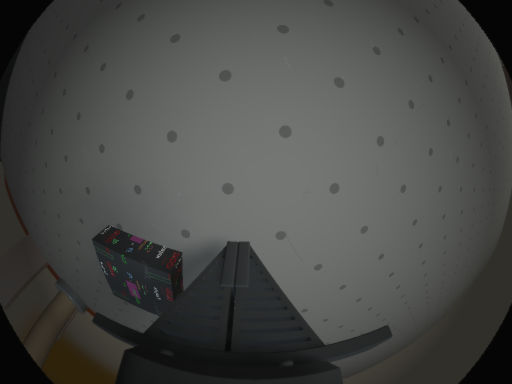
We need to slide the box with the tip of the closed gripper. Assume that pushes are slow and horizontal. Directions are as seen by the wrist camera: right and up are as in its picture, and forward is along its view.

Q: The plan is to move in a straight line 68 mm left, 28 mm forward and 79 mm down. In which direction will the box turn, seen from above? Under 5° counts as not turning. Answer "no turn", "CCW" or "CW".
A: CW
